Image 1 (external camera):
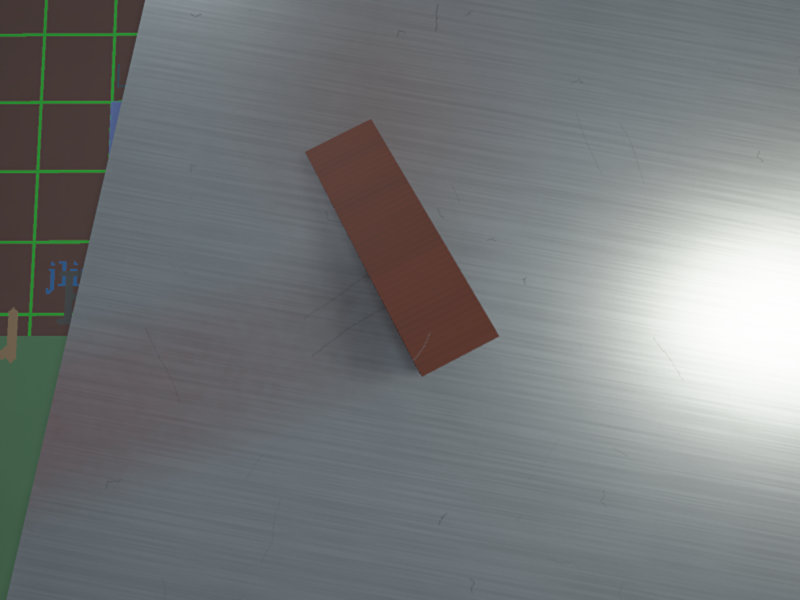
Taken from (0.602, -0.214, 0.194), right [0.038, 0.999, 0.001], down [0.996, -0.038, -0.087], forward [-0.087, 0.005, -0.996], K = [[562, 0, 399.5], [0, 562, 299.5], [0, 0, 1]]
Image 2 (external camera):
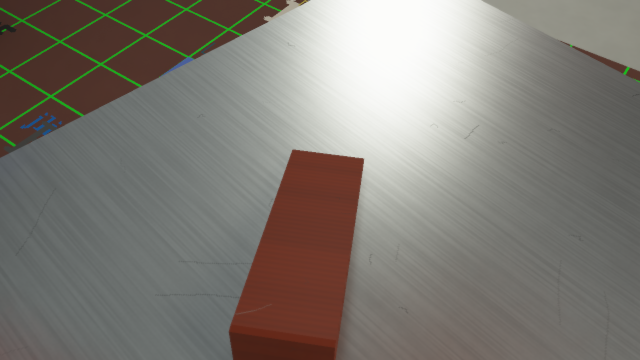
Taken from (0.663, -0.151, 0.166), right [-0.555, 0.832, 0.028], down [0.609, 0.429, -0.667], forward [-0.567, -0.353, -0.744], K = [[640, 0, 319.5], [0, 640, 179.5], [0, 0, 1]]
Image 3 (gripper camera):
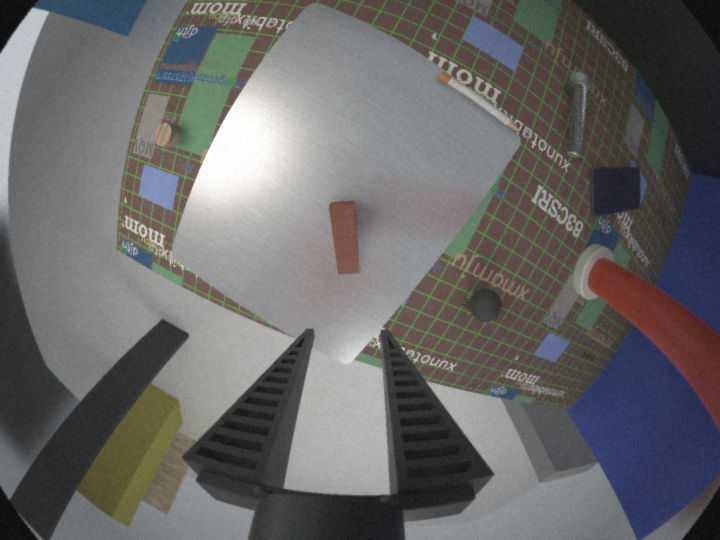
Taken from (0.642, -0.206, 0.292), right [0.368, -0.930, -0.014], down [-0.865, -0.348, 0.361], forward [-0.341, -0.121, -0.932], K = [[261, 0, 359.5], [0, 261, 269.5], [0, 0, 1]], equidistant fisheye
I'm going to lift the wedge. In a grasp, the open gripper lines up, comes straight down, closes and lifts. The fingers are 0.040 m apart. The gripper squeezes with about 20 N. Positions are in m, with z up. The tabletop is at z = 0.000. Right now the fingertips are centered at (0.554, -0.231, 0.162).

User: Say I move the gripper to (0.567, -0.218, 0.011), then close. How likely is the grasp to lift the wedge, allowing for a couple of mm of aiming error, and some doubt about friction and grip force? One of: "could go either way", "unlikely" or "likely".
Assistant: likely

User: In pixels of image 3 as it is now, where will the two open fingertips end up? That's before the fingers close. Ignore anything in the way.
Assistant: (330, 240) and (366, 240)

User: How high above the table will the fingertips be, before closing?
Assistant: 0.011 m
